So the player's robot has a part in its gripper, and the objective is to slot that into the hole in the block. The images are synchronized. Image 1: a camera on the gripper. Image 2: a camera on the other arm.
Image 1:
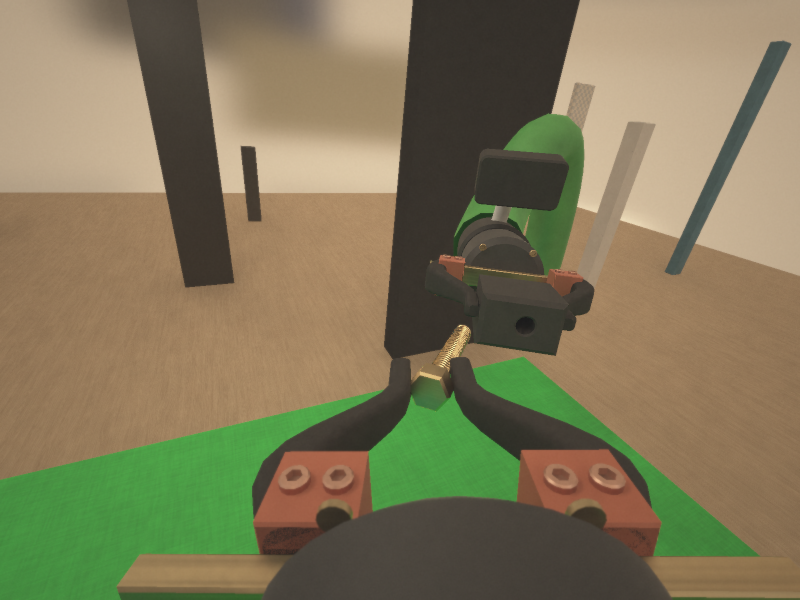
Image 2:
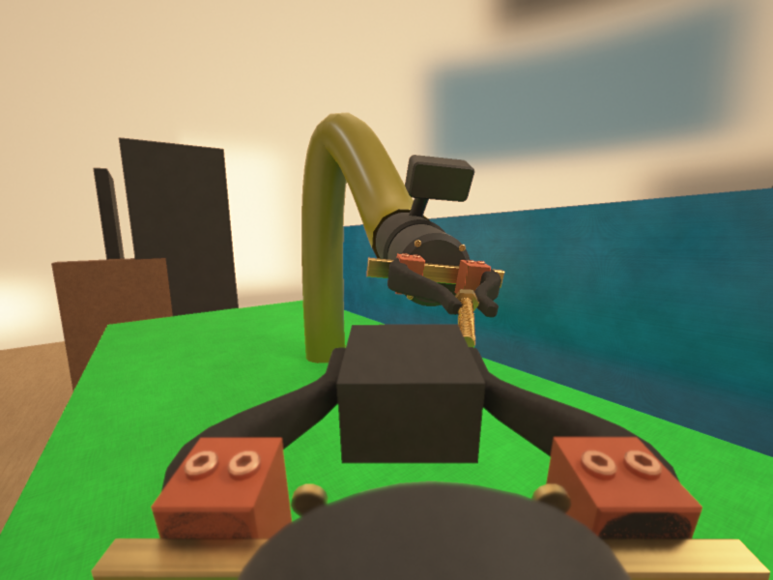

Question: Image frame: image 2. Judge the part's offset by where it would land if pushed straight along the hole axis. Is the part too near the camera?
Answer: No
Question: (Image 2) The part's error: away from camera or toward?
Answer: Away from the camera.
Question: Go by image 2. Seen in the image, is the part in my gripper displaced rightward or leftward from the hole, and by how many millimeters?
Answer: Rightward, 28.1 mm
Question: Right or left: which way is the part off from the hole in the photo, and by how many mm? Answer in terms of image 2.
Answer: Right, 28.1 mm
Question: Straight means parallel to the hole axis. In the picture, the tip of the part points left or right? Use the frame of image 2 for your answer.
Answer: left
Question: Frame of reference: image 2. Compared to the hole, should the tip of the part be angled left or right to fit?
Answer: Right.
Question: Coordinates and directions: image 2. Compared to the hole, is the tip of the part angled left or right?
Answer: Left.
